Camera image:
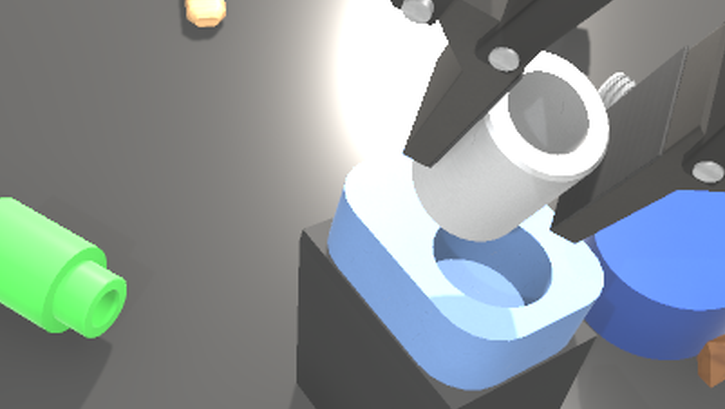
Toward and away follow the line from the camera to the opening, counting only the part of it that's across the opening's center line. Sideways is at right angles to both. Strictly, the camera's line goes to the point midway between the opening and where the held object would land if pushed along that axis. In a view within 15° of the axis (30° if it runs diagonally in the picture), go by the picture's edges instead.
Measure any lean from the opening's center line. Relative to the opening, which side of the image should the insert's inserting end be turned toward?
Right
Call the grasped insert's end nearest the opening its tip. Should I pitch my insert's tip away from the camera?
No.
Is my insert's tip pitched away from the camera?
Yes.
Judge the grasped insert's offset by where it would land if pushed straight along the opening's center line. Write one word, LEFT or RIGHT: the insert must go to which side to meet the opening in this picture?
RIGHT
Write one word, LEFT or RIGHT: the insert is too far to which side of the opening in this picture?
LEFT
